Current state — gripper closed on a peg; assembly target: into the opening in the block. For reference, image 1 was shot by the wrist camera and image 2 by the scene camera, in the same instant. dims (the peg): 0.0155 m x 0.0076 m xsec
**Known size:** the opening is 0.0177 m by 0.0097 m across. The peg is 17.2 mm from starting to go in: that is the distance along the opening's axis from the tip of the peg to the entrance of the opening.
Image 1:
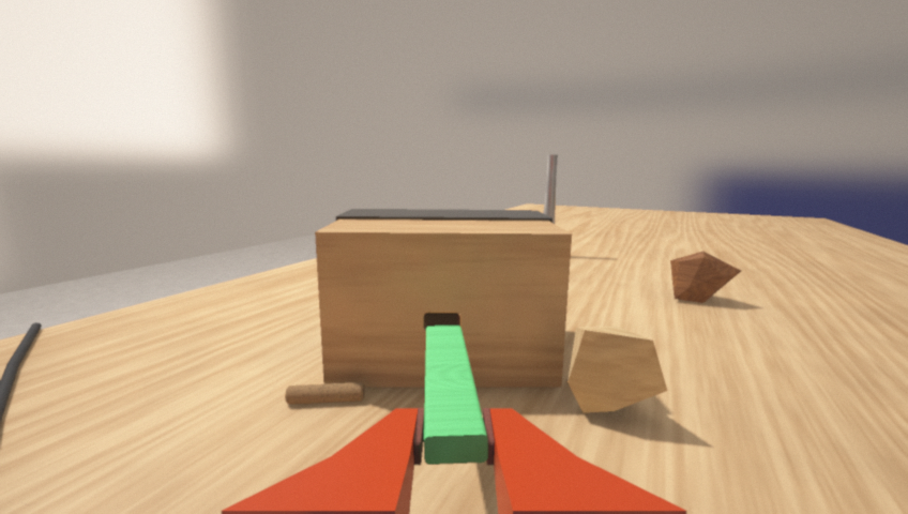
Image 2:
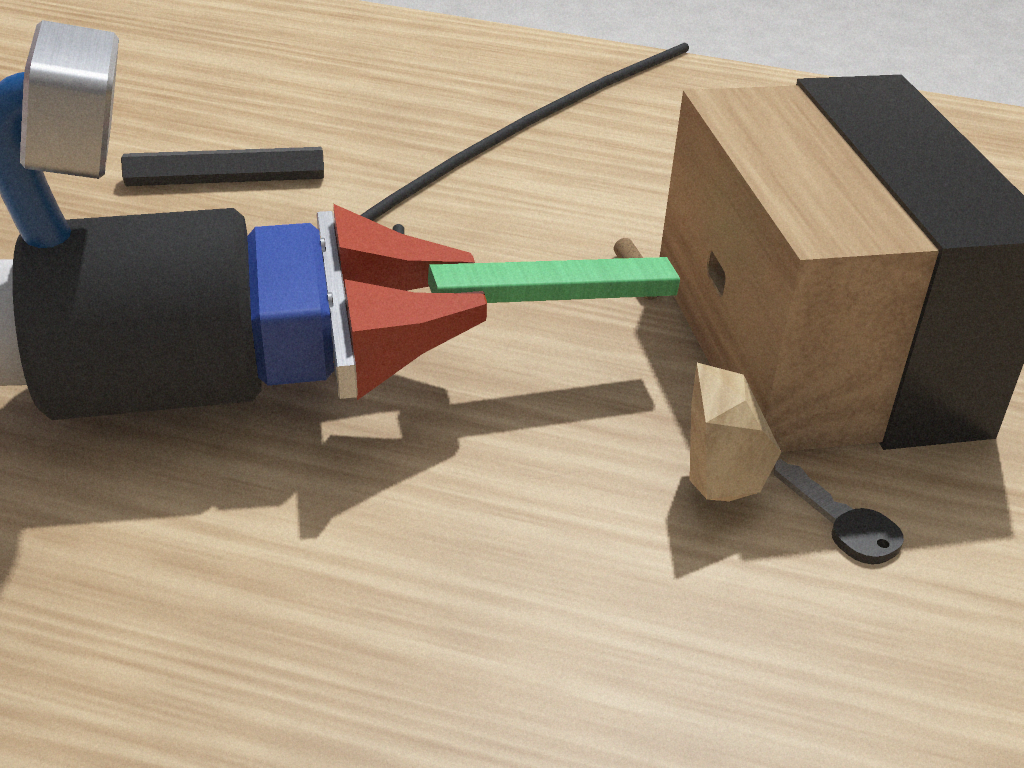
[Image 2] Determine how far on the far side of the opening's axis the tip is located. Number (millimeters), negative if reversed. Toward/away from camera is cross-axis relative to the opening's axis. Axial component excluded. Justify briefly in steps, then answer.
Image 2: tip at [671, 276], opening at [715, 273]
Image 1: tip at [443, 334], opening at [441, 322]
Let g be the gap along the axis, d the offset away from image 2's camera, and s the offset downward in image 2
s ≈ -0.2 mm
In image 2 it looks 15.7 mm out along the axis: 0.94 g + 0.34 d = 15.7
In image 1 it looks 1.0 mm across the axis (right is positive): -0.82 d + 0.58 s = 1.0
Solving: g = 17.2 mm, d = -1.4 mm
Answer: -1.4
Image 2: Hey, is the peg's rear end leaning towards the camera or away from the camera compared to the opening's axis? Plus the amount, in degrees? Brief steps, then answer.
If it were straight, the peg would be seen about 72° from end-on
It's seen about 68° from end-on
Its rear end leans 72 - 68 = 4° towards the camera, so its tip points away from the camera
Answer: 4° towards
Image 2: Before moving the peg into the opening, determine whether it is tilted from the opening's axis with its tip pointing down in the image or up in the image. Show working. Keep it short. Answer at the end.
Tip at [671, 276]
50 mm back along its center line: [536, 281]
If it were straight, that would be at [533, 285]
The difference has a component of 4.4 px up in the image
At about 2.89 px/mm, that's 4.4 / 2.89 = 1.5 mm
Its rear end leans asin(1.5 / 50) = 2° that way, so its tip points down in the image
Answer: down
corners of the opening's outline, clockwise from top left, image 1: [423, 312], [460, 312], [460, 331], [423, 331]
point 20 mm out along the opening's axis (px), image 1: [441, 338]
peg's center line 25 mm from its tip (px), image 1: [446, 355]
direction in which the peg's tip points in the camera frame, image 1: [-0.06, -0.15, 0.99]
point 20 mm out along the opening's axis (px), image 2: [662, 277]
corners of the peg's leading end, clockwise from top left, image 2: [665, 255], [680, 278], [676, 296], [662, 273]
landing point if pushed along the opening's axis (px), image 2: [717, 272]
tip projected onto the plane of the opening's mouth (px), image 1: [444, 320]
